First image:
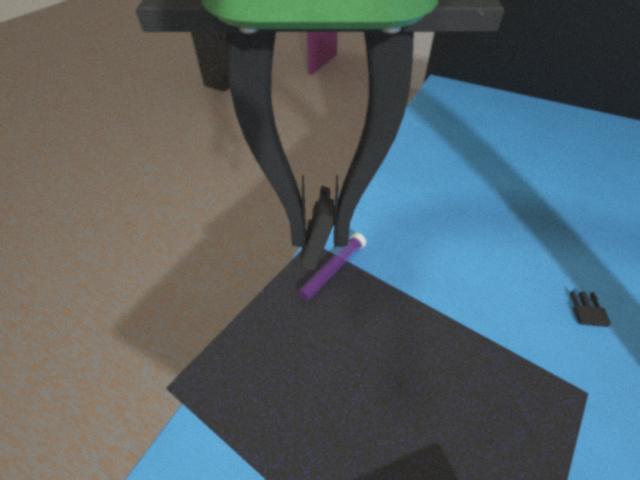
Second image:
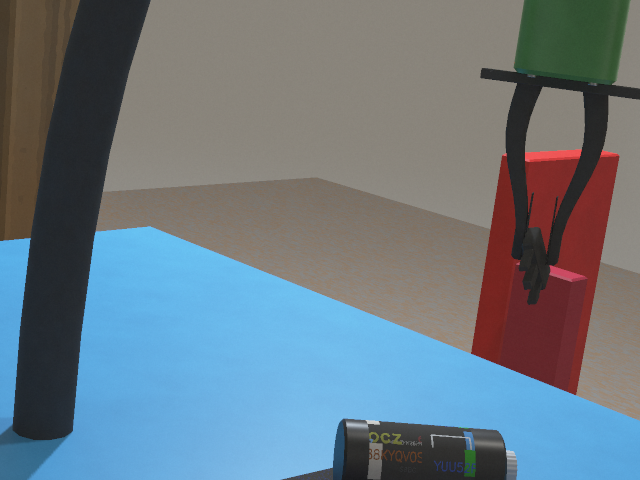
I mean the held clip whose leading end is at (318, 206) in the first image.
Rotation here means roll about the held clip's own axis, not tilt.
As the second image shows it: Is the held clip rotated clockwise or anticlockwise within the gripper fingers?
anticlockwise

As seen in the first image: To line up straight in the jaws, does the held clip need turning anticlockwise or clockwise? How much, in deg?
anticlockwise, 19.1 degrees

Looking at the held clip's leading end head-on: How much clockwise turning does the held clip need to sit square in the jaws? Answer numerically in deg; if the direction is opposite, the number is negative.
+19.1
